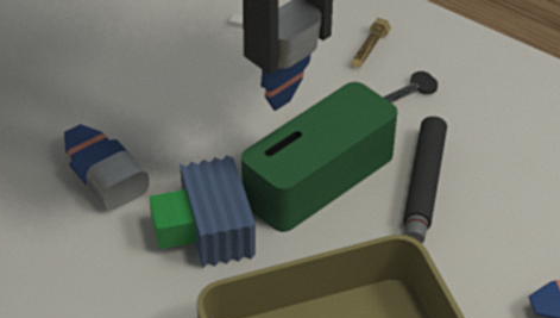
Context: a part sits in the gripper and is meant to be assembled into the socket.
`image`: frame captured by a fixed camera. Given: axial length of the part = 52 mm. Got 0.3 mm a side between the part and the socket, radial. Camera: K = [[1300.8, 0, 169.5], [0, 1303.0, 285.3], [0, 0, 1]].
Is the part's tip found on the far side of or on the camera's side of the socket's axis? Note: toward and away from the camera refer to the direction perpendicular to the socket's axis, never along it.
Camera's side
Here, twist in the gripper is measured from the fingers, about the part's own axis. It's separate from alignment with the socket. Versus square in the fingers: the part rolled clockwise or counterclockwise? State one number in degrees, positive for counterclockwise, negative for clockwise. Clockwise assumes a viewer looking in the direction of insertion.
0
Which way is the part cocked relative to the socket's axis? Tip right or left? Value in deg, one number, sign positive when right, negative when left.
-4
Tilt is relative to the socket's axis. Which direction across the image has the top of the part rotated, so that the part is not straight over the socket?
Right
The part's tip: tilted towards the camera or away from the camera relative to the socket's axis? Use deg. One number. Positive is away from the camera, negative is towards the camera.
+4
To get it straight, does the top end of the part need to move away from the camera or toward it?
Away
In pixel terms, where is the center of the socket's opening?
(283, 143)
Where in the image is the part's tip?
(281, 105)
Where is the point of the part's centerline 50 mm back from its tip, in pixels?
(291, 22)
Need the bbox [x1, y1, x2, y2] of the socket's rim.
[262, 129, 304, 157]
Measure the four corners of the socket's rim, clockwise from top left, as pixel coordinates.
(262, 152), (297, 129), (304, 134), (269, 157)
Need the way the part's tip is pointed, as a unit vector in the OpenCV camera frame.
[-0.01, 0.57, 0.82]
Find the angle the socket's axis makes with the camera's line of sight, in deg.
45°
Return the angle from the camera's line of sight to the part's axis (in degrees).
43°
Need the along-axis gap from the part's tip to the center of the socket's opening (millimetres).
26.4 mm
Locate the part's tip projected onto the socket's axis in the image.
(283, 101)
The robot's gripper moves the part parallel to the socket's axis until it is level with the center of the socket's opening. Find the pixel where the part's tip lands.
(281, 147)
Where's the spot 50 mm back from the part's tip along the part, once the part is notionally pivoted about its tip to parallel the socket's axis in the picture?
(282, 16)
